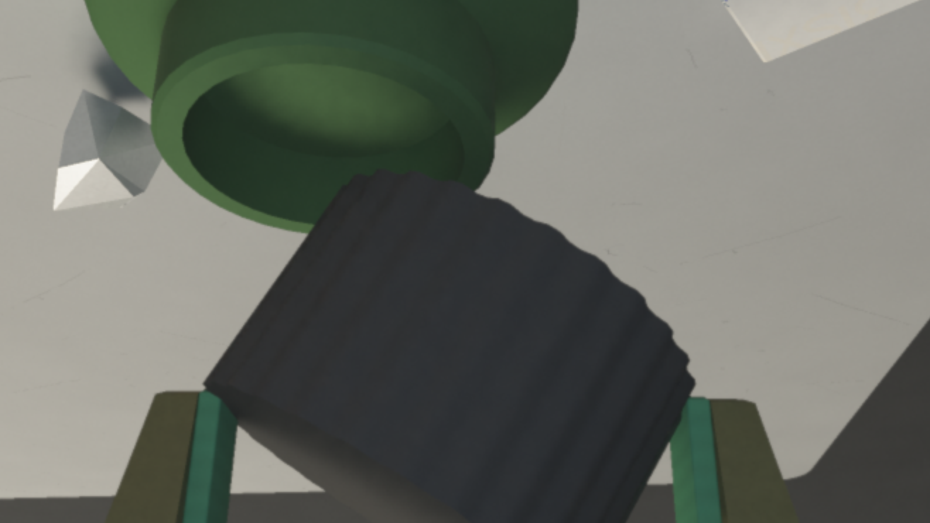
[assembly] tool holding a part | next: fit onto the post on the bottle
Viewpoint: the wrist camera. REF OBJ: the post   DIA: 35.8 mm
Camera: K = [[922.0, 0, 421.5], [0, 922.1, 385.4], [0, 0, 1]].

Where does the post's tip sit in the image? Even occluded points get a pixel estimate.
(325, 156)

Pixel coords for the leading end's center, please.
(506, 307)

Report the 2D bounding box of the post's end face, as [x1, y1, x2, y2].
[157, 45, 488, 236]

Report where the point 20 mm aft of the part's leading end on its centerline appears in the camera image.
(409, 463)

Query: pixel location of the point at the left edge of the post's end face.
(161, 151)

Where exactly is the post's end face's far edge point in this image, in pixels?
(336, 236)

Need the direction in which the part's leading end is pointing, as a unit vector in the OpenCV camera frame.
[0.52, -0.82, 0.25]

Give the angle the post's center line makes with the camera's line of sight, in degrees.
57 degrees

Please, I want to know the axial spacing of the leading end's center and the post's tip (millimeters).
13.5 mm

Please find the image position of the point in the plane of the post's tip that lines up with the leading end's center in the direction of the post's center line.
(505, 198)

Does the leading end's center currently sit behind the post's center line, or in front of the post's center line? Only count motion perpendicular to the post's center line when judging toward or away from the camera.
Behind

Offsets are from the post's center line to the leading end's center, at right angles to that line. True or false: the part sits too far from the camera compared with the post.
True

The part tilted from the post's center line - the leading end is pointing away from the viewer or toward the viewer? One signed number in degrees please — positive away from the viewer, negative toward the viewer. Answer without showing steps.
-3

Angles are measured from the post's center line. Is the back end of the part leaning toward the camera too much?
No

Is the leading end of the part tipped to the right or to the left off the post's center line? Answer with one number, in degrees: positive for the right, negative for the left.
30

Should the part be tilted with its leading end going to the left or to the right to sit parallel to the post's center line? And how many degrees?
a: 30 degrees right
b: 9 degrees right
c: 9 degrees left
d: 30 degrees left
d
